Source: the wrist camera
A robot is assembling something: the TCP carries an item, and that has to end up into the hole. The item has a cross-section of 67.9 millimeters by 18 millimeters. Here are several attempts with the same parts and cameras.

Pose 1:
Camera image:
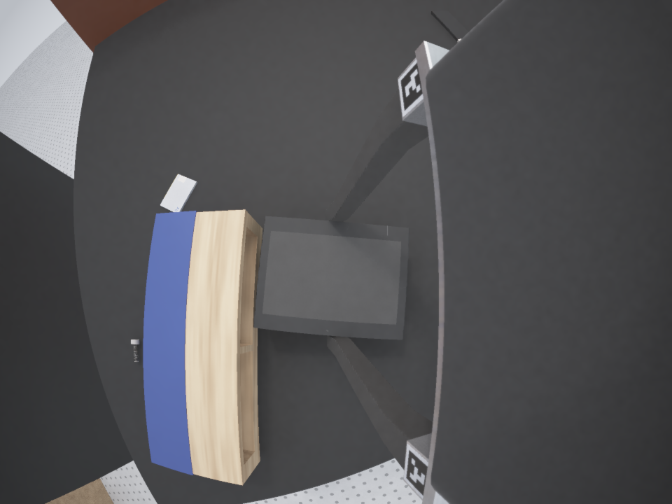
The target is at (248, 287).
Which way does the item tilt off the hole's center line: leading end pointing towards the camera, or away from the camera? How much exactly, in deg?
towards, 3.9°
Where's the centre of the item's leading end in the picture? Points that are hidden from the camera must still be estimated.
(261, 272)
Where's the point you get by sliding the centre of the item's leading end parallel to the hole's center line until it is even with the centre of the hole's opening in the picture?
(250, 272)

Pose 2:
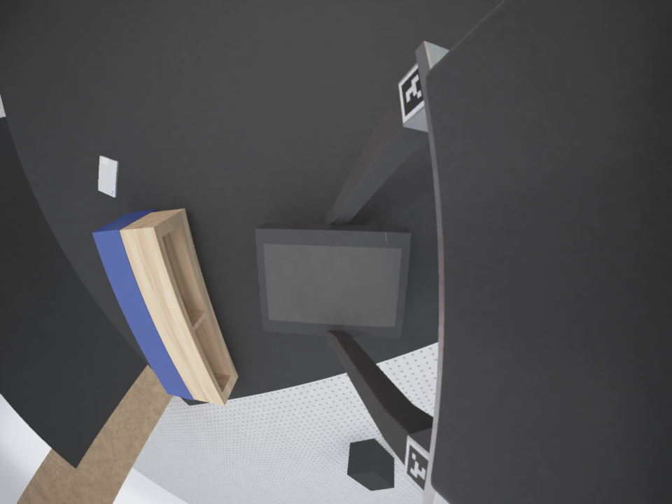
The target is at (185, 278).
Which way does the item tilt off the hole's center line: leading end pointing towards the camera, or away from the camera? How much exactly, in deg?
towards, 2.5°
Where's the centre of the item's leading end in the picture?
(263, 278)
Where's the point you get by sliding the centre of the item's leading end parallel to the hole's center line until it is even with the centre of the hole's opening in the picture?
(185, 276)

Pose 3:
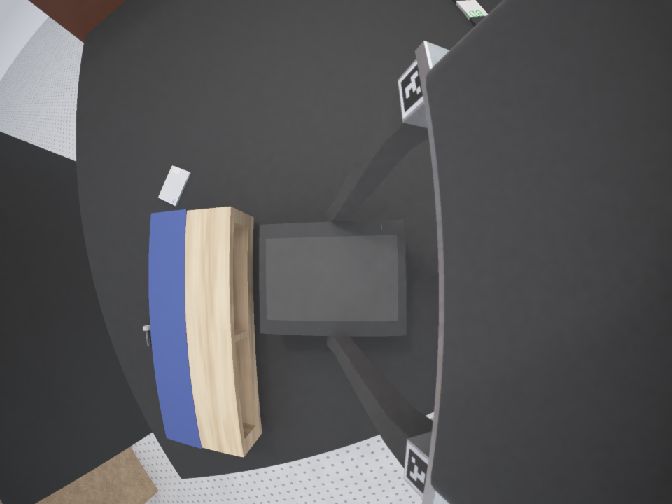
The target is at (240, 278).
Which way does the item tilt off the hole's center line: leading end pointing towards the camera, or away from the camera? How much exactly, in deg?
0.0°
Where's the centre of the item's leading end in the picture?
(263, 279)
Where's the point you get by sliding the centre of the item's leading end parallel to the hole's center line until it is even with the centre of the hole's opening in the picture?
(240, 278)

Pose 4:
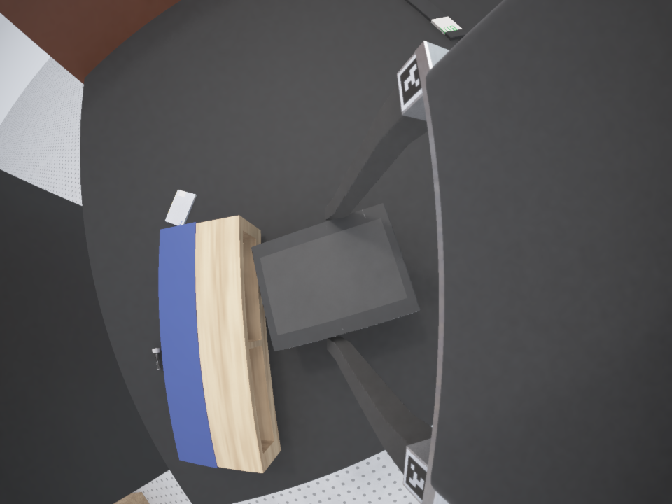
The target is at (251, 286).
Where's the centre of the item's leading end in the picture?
(266, 299)
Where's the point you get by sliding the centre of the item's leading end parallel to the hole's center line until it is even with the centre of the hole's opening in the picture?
(250, 300)

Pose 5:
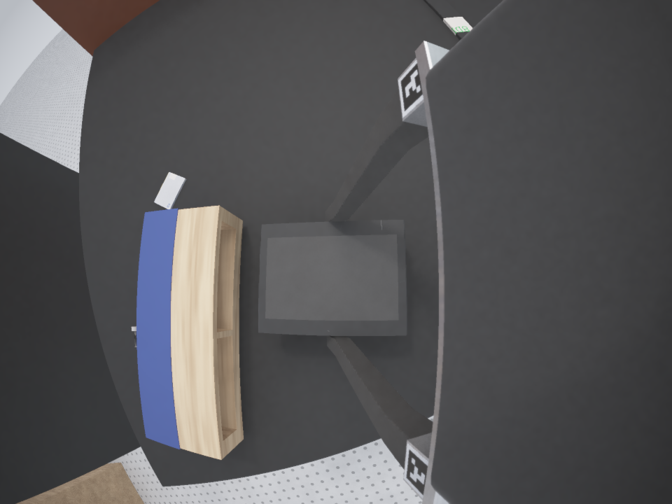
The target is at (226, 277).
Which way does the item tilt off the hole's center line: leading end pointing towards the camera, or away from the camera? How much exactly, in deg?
away, 0.2°
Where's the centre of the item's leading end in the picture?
(263, 278)
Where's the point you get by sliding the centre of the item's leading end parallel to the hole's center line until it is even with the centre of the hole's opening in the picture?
(226, 278)

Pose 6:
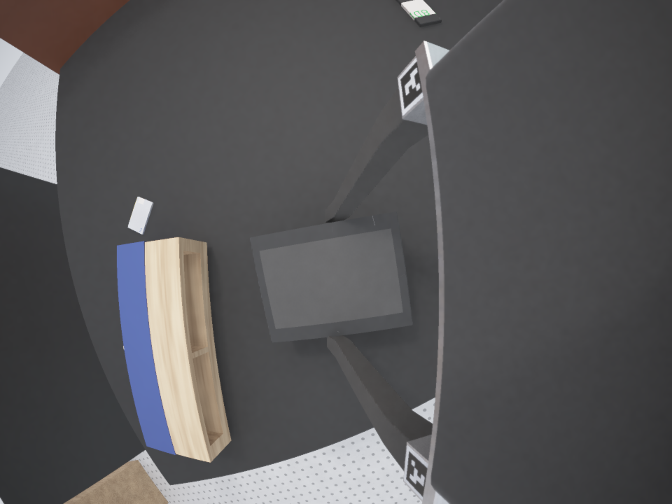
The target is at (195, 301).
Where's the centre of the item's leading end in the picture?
(264, 288)
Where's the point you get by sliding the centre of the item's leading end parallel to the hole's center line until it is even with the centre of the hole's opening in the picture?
(191, 292)

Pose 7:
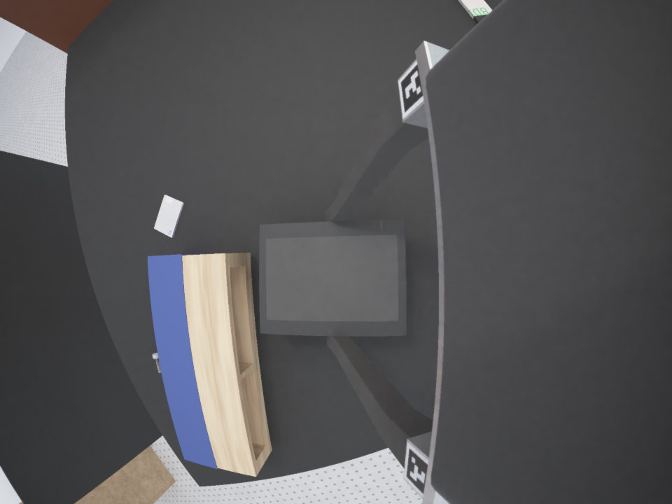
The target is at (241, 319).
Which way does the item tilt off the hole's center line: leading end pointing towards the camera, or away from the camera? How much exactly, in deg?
towards, 1.6°
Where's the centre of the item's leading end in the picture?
(263, 279)
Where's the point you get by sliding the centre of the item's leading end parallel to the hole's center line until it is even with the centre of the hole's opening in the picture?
(237, 279)

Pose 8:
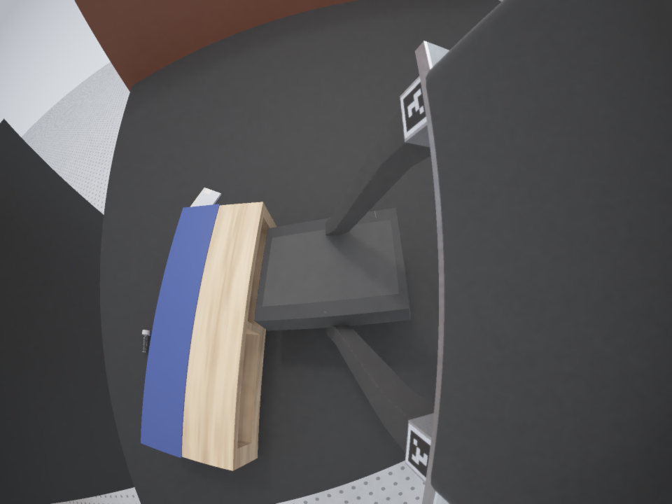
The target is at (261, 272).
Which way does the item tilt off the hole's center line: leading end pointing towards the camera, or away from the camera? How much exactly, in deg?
away, 6.1°
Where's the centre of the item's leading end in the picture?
(266, 277)
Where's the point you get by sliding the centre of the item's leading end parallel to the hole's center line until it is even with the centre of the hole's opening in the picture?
(260, 277)
